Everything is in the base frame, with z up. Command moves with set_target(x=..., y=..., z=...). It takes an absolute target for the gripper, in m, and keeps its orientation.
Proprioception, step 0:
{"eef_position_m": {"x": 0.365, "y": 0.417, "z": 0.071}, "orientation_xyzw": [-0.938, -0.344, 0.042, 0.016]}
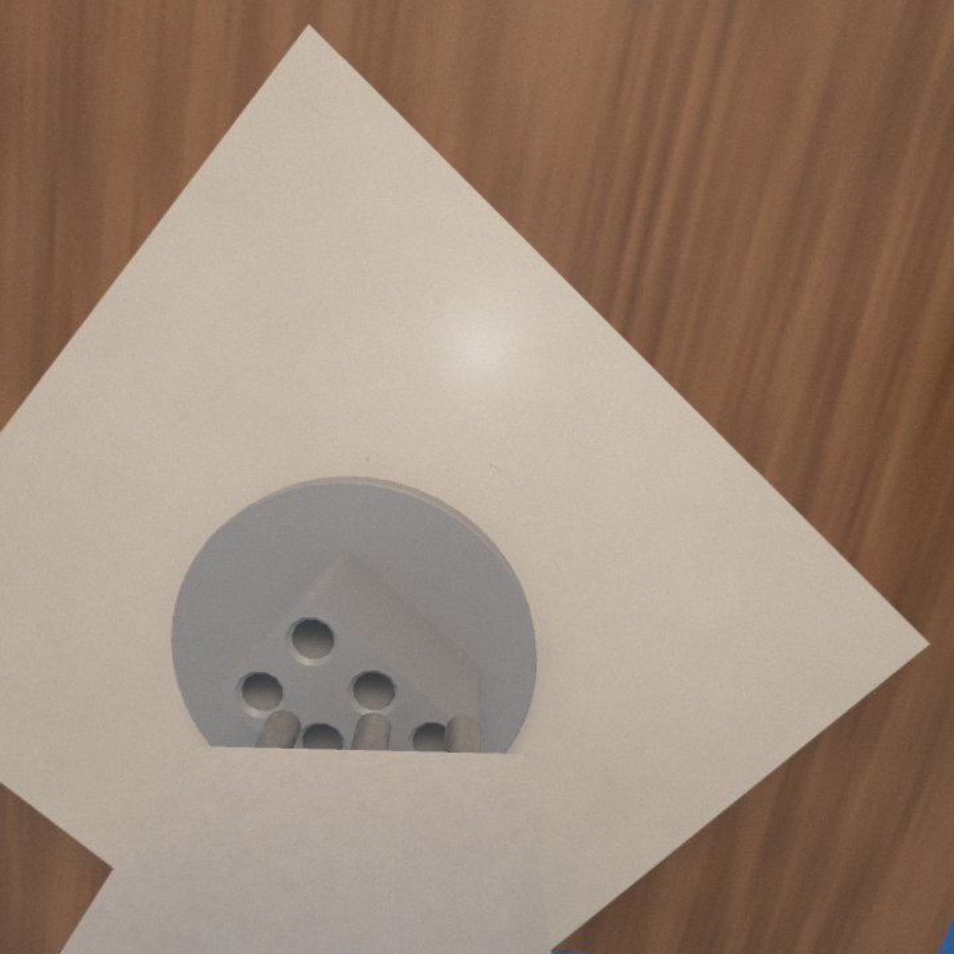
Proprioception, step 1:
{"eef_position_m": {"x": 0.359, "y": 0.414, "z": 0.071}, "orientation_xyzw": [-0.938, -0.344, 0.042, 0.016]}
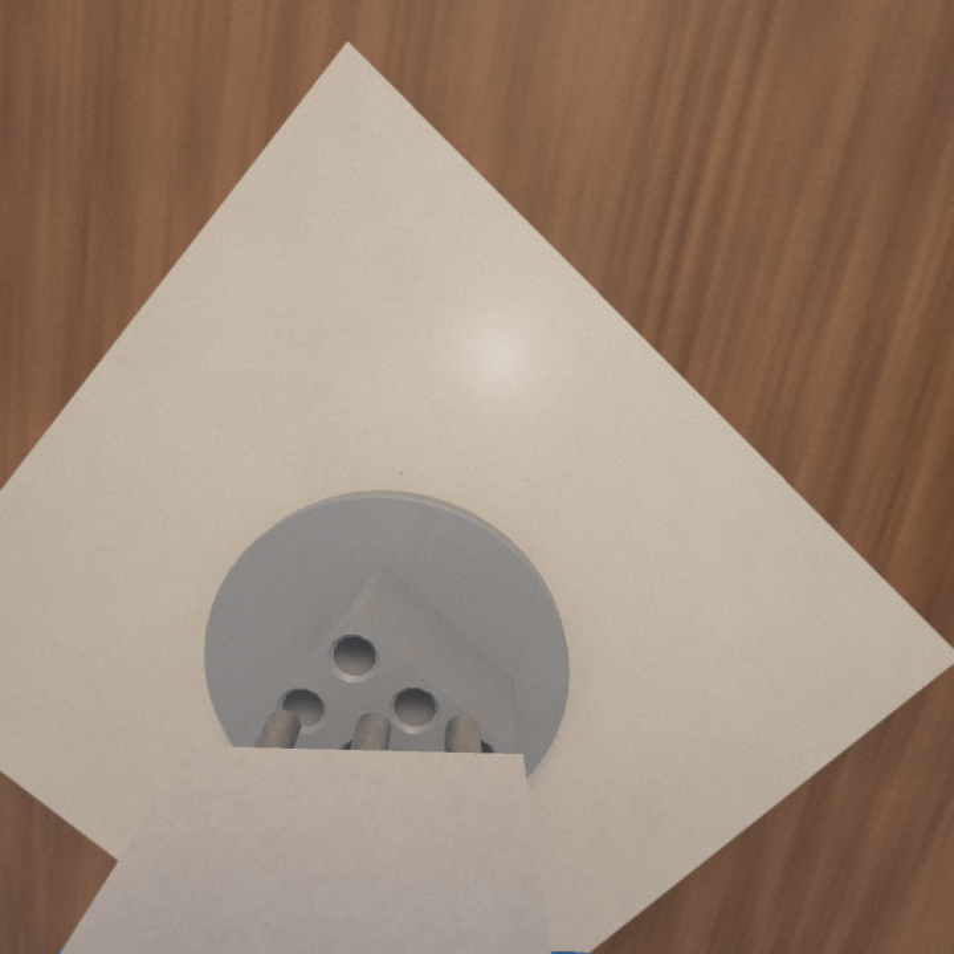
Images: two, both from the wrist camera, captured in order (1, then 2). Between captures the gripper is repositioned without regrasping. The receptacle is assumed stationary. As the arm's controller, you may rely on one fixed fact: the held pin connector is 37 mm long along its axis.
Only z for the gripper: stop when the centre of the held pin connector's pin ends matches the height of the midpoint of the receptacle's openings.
set_target(x=0.359, y=0.414, z=0.063)
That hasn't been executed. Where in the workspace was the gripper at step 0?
{"x": 0.365, "y": 0.417, "z": 0.071}
